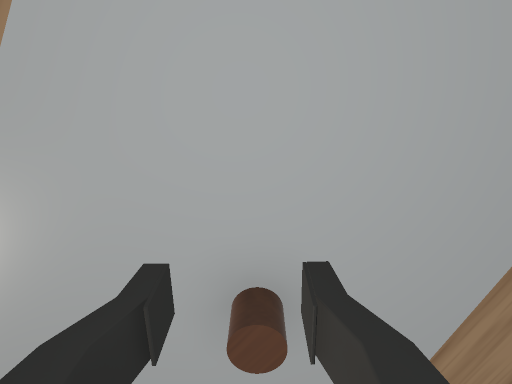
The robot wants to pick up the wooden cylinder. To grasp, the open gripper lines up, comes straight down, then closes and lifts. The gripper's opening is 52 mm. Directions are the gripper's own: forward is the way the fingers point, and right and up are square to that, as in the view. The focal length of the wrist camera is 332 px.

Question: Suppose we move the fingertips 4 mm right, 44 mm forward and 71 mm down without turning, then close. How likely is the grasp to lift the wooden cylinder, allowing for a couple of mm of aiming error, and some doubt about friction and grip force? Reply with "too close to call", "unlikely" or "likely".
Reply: likely

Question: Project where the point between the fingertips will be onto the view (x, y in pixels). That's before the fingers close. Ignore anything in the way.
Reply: [251, 346]

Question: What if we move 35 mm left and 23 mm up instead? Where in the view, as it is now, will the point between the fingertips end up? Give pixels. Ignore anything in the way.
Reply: [141, 238]

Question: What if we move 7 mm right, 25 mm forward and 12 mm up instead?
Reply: [255, 232]

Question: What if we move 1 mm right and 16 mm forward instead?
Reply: [241, 267]

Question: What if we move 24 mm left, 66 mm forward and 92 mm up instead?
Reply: [190, 54]

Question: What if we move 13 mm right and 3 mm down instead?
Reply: [269, 293]

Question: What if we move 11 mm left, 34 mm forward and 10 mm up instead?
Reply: [218, 230]

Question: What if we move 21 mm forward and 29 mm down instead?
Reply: [241, 312]
